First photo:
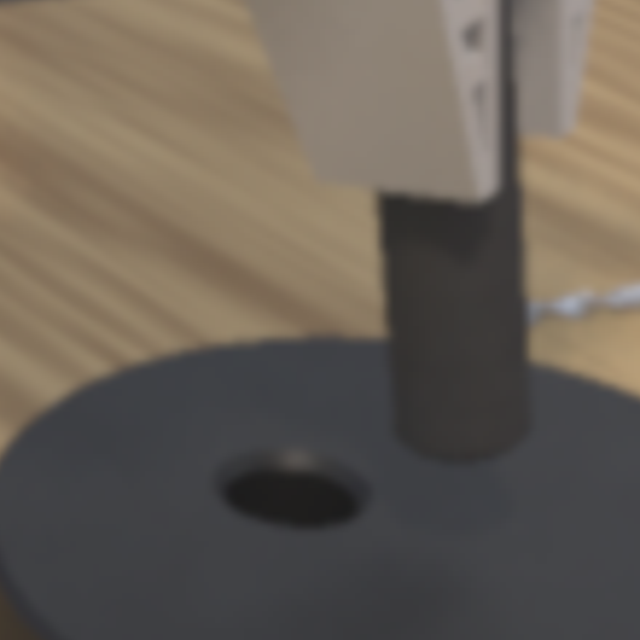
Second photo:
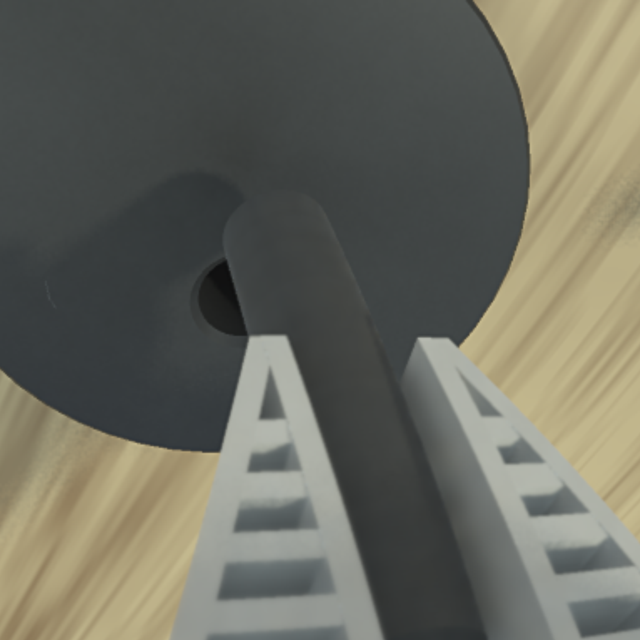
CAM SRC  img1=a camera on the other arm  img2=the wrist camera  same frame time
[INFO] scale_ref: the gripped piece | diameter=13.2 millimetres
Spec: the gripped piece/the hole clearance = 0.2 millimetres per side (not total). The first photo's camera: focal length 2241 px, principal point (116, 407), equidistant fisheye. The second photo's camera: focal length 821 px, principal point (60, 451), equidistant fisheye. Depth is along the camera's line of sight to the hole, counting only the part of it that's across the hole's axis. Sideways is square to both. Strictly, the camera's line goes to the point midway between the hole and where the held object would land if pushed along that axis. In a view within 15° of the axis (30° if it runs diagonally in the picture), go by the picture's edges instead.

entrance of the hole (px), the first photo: (292, 488)
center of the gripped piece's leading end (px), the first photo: (463, 434)
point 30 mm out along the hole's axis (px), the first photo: (326, 206)
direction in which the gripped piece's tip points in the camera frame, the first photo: [0.12, 0.90, 0.43]
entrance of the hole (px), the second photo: (245, 301)
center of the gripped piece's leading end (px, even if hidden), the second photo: (274, 230)
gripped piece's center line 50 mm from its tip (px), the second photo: (392, 597)
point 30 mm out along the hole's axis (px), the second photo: (275, 434)
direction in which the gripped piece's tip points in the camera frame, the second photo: [-0.03, -0.77, 0.63]
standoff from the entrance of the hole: 12.1 mm
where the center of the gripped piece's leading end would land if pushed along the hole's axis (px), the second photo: (259, 192)
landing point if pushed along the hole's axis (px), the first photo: (445, 546)
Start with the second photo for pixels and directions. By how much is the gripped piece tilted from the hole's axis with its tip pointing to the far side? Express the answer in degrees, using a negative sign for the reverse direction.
-11
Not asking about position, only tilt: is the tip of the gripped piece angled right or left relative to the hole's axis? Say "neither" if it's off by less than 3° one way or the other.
neither
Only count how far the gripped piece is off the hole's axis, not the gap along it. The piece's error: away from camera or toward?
Toward the camera.
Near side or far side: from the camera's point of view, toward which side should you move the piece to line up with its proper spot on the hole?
Far side
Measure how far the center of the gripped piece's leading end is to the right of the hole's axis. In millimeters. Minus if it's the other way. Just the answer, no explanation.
+6.5
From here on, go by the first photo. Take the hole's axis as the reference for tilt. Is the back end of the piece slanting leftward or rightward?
It slants leftward.
